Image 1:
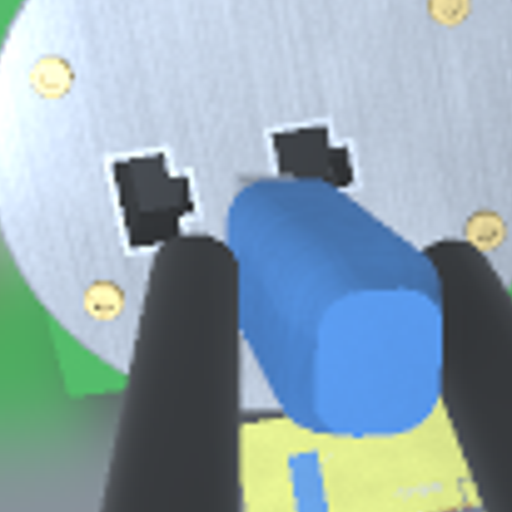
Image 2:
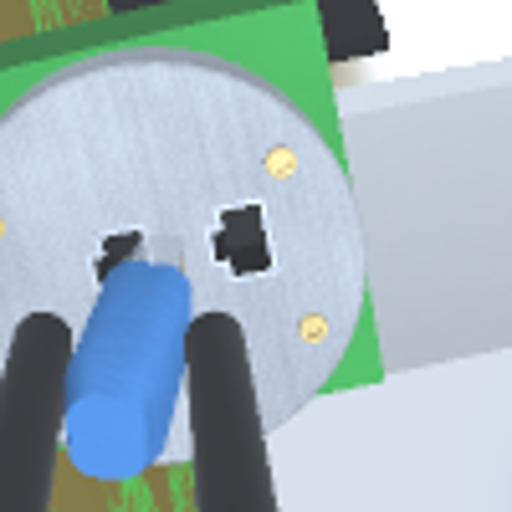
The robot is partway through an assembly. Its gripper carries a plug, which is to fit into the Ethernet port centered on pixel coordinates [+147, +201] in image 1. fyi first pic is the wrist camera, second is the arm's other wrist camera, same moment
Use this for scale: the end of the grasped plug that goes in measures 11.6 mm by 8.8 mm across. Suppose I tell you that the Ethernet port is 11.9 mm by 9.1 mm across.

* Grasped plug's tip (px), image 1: [261, 222]
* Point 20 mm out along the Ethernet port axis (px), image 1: [132, 256]
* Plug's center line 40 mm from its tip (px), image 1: [348, 327]
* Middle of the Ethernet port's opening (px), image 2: [246, 240]
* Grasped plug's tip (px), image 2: [163, 267]
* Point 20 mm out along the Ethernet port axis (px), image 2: [256, 280]
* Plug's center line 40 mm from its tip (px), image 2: [119, 398]
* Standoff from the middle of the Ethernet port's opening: 10.3 mm
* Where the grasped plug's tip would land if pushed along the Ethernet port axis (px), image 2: [162, 247]
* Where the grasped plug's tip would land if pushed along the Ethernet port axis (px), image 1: [260, 196]
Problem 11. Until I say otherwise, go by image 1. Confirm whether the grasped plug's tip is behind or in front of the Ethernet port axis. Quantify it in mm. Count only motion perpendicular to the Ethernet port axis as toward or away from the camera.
In front, 2.3 mm
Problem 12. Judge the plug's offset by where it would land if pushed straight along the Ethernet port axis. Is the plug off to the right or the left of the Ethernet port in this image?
The right
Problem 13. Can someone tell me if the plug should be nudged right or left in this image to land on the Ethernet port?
It should be nudged left.
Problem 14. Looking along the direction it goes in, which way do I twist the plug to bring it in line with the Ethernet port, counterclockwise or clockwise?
Twist it 13° counterclockwise.
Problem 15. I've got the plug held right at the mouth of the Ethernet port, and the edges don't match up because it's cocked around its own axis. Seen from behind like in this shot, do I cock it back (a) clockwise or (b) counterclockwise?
b
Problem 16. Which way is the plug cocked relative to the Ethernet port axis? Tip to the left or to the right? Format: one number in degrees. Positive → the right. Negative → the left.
-8
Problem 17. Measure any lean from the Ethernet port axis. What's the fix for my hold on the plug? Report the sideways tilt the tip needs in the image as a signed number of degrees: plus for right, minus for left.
8°
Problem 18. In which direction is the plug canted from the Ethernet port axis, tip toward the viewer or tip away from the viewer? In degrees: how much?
Away, 7°
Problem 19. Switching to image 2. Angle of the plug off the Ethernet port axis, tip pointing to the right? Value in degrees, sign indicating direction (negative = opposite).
10
